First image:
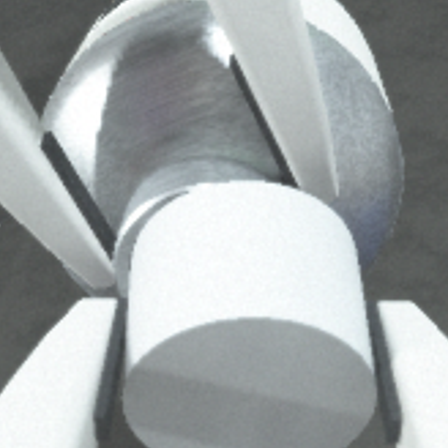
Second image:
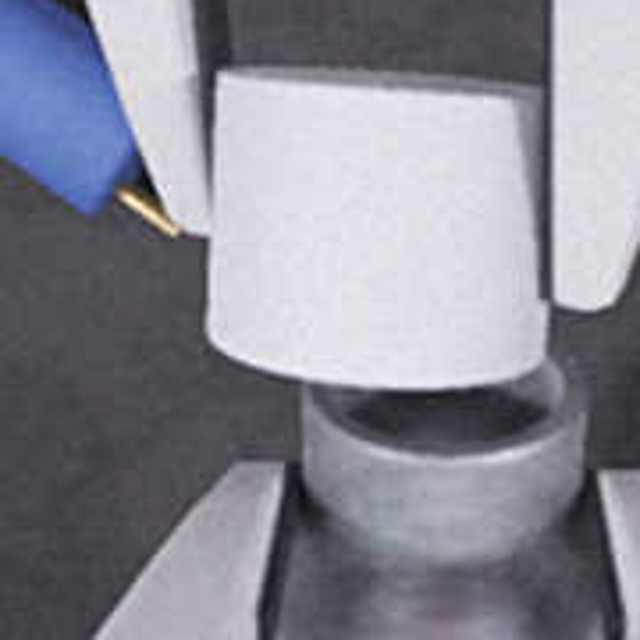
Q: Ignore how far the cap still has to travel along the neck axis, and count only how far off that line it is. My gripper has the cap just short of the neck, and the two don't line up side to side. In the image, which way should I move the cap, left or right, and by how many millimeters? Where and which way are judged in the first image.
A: Left, 6 mm
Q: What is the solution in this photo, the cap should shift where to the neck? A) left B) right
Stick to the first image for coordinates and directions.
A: A
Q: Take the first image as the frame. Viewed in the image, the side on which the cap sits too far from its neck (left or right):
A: Right
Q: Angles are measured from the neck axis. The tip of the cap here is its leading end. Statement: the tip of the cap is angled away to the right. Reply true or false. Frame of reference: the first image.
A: false
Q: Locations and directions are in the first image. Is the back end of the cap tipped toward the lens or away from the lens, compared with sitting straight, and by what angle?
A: Away from the lens, 15°
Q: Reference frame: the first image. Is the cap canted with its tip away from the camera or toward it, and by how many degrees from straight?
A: Tip toward the camera, 15°
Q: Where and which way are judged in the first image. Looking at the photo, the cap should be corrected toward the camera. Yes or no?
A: No
